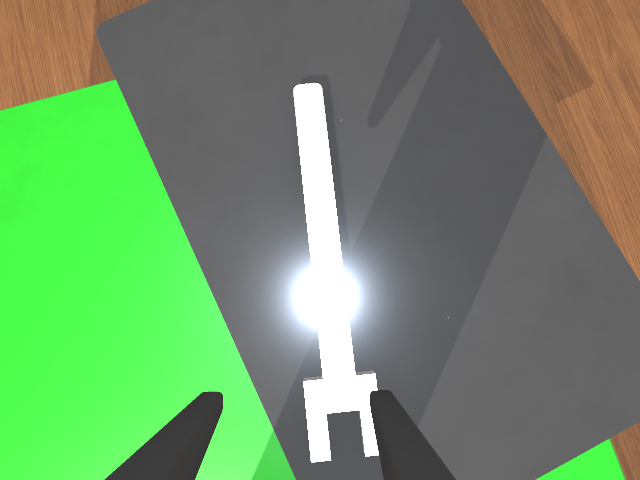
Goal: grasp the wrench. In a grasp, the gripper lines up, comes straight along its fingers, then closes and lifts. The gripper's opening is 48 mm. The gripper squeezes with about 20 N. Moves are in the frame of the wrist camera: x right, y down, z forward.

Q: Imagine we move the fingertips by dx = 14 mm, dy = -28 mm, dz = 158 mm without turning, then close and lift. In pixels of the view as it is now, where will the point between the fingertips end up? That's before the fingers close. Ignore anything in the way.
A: (328, 274)

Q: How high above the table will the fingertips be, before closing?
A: 8 mm

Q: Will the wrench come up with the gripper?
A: Yes.

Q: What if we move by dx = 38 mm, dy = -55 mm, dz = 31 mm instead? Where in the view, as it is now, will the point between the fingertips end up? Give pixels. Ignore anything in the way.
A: (394, 232)
